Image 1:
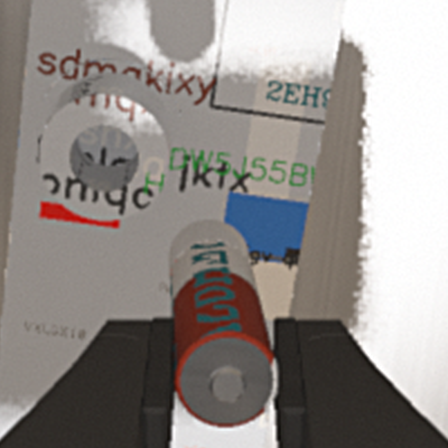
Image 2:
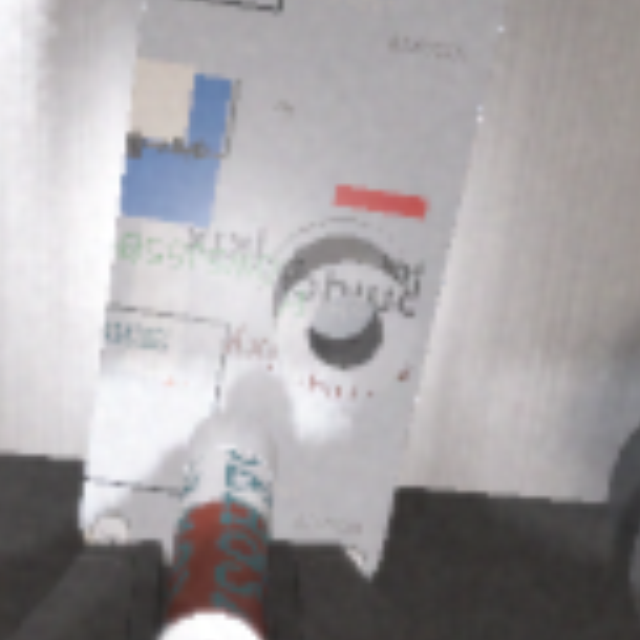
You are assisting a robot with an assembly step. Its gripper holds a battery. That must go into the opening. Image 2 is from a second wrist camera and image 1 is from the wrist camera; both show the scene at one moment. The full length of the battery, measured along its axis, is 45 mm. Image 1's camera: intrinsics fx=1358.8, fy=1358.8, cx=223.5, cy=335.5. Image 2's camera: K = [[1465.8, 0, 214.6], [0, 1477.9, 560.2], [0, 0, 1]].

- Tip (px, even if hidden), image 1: (208, 257)
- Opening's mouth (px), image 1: (104, 158)
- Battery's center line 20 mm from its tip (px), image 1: (215, 306)
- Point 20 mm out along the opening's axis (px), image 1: (95, 197)
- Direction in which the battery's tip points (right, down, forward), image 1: [-0.05, -0.34, 0.94]
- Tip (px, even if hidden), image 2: (231, 447)
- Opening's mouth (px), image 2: (345, 333)
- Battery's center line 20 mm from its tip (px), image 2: (223, 530)
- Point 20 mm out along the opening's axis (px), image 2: (355, 379)
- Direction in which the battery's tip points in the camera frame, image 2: [0.05, -0.51, 0.86]
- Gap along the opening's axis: 44.7 mm
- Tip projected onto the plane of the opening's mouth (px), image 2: (233, 330)
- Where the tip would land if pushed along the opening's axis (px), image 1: (207, 159)

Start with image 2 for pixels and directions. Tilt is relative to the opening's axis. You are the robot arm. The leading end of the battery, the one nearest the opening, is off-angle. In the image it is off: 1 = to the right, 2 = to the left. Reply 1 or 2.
1

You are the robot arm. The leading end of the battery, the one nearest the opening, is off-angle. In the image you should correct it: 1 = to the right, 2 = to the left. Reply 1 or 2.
2

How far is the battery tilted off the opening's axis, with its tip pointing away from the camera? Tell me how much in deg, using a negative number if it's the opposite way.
-4

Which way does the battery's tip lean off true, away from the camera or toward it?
Toward

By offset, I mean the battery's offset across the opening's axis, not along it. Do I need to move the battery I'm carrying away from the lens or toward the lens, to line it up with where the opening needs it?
I need to move it away from the lens.

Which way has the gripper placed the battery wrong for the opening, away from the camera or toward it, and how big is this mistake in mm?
Toward the camera, 2.2 mm.

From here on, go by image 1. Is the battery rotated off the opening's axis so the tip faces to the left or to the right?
Left

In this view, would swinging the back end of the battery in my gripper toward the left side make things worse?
No
